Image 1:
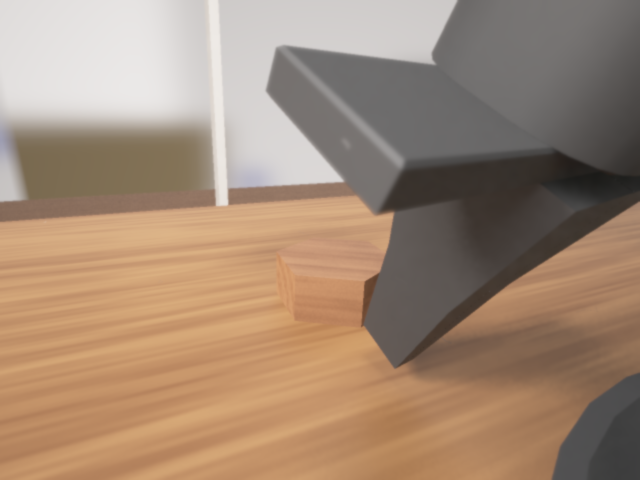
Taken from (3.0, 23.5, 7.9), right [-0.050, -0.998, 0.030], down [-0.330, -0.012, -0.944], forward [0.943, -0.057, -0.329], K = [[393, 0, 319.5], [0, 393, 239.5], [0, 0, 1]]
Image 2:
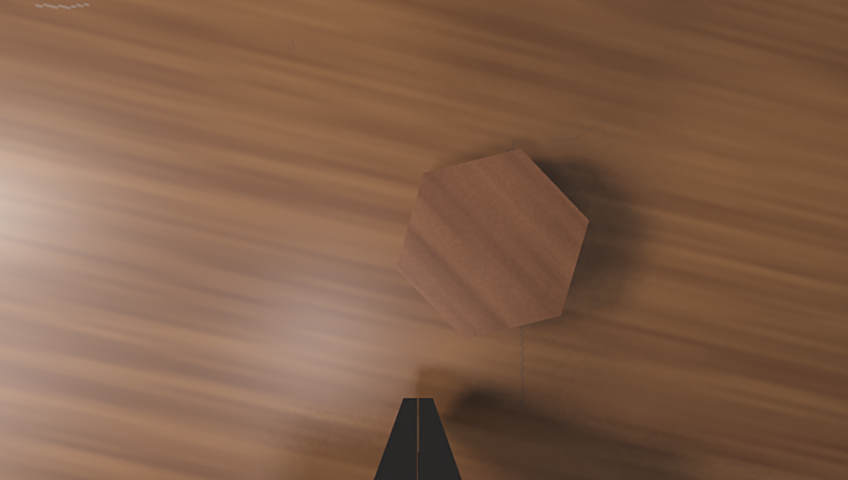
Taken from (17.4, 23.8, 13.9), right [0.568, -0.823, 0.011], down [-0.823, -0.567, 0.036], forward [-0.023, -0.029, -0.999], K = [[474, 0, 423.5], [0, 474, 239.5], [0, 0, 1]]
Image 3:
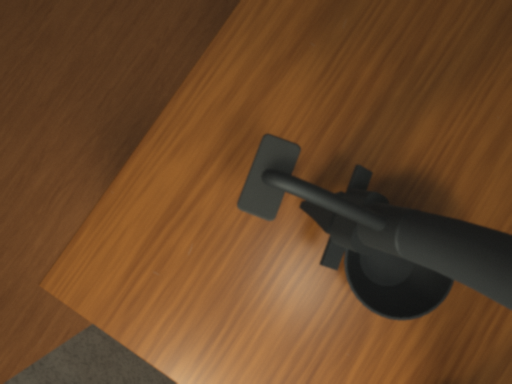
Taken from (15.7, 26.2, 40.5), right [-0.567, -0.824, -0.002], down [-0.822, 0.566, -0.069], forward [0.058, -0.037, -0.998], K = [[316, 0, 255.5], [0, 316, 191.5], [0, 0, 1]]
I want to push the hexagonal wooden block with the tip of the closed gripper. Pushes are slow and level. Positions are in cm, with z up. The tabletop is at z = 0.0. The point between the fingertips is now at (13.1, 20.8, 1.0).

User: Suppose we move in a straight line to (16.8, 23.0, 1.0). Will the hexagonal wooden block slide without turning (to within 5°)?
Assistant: No.

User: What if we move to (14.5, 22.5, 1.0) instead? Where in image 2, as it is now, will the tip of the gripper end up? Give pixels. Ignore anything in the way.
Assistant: (396, 336)
